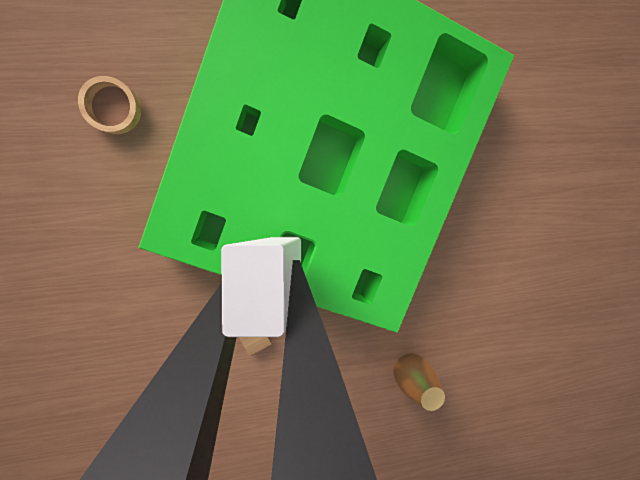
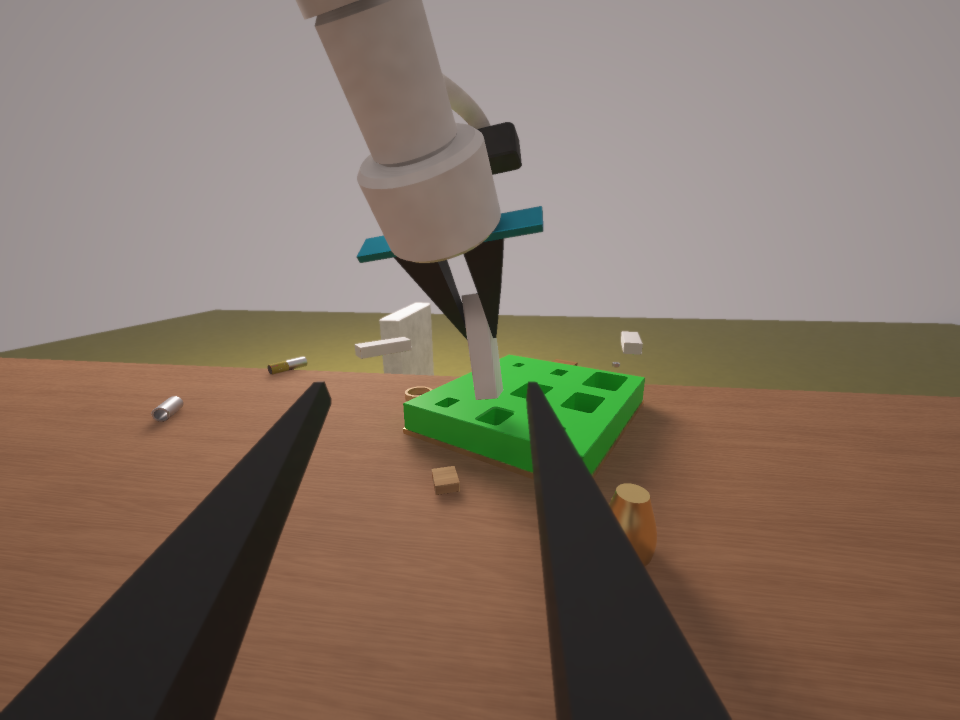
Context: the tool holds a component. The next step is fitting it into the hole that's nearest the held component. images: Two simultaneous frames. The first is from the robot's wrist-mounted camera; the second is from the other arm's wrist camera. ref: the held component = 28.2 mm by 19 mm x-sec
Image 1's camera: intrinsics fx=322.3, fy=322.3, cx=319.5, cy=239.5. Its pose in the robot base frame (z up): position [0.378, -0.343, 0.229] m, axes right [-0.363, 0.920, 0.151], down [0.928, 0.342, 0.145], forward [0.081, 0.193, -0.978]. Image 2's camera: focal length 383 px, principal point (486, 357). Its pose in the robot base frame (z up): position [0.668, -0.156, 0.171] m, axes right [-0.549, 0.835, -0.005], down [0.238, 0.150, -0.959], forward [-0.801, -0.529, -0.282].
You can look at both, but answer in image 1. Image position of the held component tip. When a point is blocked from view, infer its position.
(284, 262)
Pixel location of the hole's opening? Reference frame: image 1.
(291, 260)
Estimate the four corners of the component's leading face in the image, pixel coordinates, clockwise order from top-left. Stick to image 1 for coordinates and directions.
(267, 237), (300, 237), (300, 287), (267, 287)
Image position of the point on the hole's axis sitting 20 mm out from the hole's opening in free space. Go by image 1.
(294, 267)
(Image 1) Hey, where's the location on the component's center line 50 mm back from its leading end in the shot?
(270, 274)
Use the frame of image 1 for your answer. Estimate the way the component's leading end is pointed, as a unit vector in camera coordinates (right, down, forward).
[0.00, -0.03, 1.00]
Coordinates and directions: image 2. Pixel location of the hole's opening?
(495, 415)
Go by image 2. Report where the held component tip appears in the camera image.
(489, 395)
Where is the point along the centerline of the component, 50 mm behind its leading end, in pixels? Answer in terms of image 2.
(482, 336)
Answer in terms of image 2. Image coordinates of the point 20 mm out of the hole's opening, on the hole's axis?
(495, 393)
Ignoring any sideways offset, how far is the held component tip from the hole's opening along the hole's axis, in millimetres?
17.3 mm
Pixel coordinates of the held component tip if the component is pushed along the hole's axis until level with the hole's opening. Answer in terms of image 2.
(489, 413)
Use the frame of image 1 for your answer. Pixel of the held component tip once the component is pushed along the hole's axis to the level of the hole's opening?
(283, 256)
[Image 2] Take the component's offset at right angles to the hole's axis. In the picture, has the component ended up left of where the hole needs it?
Yes
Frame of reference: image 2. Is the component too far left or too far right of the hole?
left
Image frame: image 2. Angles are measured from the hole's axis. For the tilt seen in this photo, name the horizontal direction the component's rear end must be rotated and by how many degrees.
Right, 7°
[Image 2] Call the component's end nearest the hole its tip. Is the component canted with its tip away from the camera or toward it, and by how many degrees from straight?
Tip toward the camera, 8°
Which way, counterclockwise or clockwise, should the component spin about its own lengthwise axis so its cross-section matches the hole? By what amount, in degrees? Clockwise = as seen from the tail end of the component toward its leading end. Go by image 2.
Clockwise, 21°
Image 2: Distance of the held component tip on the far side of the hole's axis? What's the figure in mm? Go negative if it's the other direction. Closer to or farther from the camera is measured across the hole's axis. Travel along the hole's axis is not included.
3.6
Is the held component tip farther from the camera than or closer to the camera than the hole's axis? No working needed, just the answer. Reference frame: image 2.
Farther
